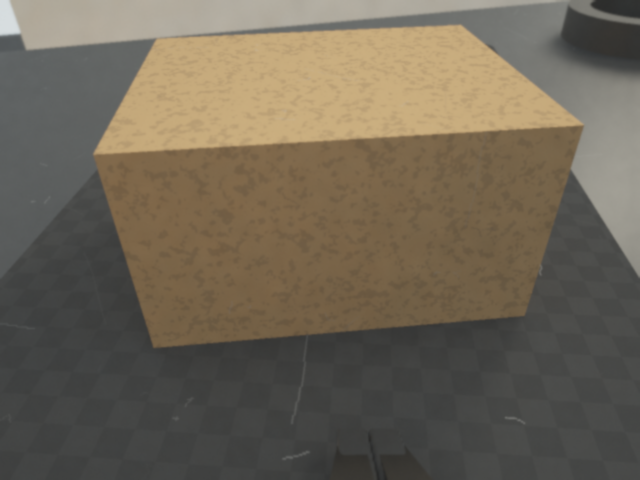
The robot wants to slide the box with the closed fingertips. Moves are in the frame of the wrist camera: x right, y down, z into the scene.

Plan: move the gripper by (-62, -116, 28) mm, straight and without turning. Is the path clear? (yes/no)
no

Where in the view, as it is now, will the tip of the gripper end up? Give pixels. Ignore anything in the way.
(155, 26)

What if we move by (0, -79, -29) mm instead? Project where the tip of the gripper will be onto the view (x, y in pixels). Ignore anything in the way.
(382, 91)
